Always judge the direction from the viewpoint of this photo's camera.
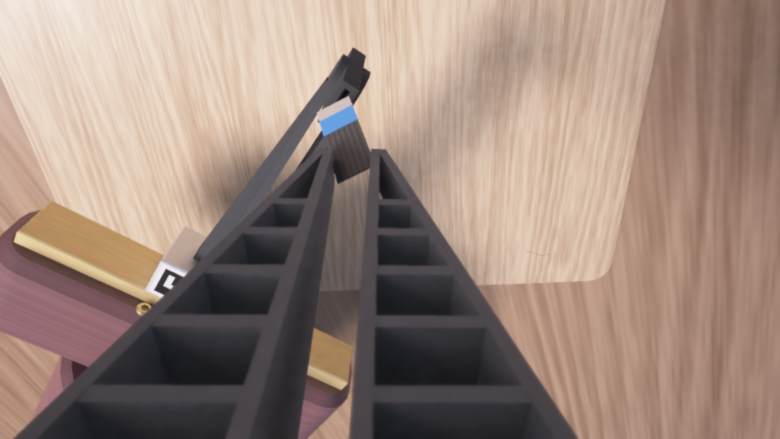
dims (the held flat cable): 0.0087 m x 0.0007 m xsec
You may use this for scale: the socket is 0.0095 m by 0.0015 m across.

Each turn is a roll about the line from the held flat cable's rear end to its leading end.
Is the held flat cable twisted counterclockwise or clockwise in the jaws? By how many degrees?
counterclockwise, 23.4 deg
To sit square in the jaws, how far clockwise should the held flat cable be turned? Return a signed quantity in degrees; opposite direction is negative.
+23.4
